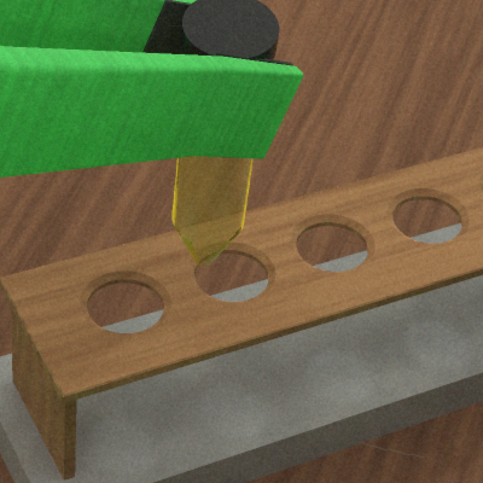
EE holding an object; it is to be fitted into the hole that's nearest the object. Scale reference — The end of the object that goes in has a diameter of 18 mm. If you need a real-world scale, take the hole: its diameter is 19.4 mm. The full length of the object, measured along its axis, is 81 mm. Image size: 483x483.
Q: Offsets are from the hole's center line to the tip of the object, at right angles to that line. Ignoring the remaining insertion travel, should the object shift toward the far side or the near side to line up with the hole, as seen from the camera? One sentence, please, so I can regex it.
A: It should shift toward the far side.
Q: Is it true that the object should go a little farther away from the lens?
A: Yes
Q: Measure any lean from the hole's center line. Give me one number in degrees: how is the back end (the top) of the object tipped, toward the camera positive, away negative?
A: +6°
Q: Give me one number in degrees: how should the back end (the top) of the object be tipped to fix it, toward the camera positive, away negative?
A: -6°
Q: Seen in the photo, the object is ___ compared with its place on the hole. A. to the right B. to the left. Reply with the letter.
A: B
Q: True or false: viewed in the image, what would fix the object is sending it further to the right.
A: True
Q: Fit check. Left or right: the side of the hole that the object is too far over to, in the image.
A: Left
